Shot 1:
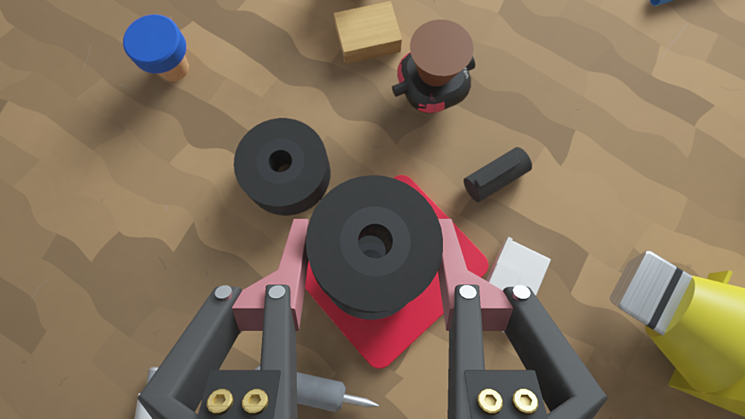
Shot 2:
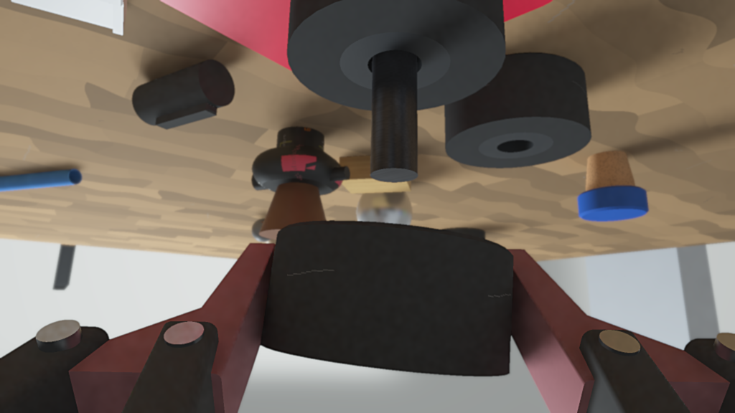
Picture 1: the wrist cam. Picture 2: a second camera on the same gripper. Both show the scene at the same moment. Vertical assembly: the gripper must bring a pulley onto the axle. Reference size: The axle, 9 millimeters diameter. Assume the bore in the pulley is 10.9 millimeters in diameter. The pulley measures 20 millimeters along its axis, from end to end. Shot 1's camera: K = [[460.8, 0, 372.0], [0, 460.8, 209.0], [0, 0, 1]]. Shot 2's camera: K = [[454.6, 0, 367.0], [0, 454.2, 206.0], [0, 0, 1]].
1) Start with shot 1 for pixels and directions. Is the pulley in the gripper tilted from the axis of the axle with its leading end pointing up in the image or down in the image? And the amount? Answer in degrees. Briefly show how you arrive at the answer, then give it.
Leading end at (370, 250)
10 mm back along its center line: (372, 246)
If it were straight, that would be at (370, 246)
The difference has a component of 0.3 px up in the image
At about 2.99 px/mm, that's 0.3 / 2.99 = 0.1 mm
Its tail end leans asin(0.1 / 10) = 1° that way, so its leading end points down in the image
Answer: 1 degree down
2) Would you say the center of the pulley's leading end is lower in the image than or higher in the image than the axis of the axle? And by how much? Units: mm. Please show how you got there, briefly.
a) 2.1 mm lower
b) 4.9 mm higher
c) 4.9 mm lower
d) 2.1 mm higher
Leading end at (370, 250), axle at (370, 261)
Gap along the axis ≈ 12.9 mm
Pushed straight on, it lands at (370, 255)
Its miss has a component of 5.4 px up in the image
Scale that way ≈ 2.63 px/mm
Offset = 5.4 / 2.63 = 2.1 mm
Answer: d
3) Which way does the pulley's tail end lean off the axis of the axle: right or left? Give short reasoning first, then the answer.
Leading end at (370, 250)
10 mm back along its center line: (372, 246)
If it were straight, that would be at (370, 246)
The difference has a component of 2.6 px right
At about 3.02 px/mm, that's 2.6 / 3.02 = 0.9 mm
Its tail end leans asin(0.9 / 10) = 5° that way, so its leading end points left
Answer: Right
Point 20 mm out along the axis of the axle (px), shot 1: (370, 253)
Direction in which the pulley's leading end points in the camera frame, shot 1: [-0.09, 0.24, 0.97]
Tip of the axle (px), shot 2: (394, 175)
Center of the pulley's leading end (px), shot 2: (393, 245)
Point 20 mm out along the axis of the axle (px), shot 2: (393, 282)
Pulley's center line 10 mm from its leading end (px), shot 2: (388, 299)
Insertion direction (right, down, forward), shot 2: [0.02, -0.97, 0.24]
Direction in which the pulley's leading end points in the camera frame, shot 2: [0.11, -0.97, 0.23]
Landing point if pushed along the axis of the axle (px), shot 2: (393, 179)
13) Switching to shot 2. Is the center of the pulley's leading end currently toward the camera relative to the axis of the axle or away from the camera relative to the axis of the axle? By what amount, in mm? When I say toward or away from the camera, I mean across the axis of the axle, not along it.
2.0 mm away
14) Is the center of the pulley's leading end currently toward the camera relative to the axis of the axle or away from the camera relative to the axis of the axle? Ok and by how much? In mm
2.0 mm away
